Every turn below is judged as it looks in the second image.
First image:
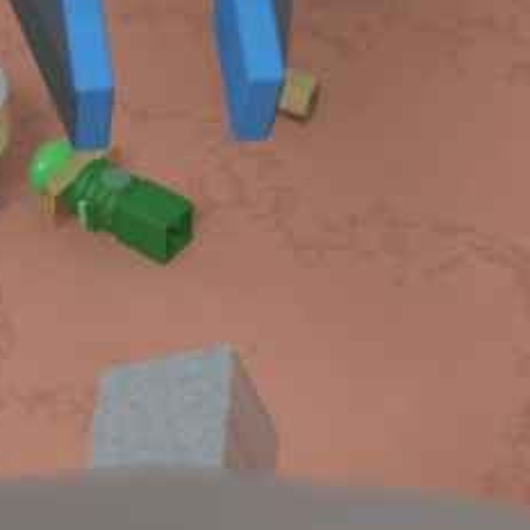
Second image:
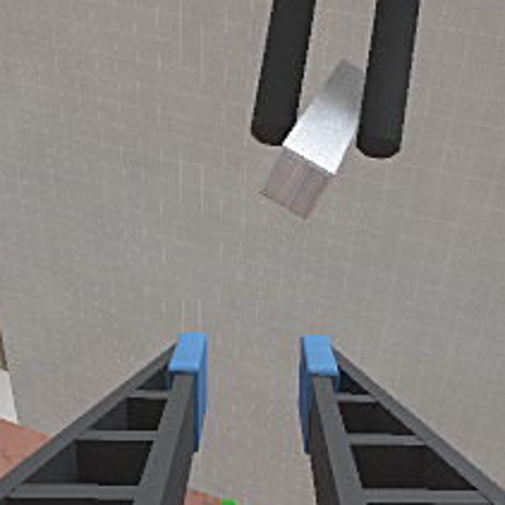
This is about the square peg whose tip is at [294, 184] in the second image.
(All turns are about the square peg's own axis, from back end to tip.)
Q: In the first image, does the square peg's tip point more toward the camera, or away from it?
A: away

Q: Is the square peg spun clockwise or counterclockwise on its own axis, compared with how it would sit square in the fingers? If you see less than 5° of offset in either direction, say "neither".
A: clockwise
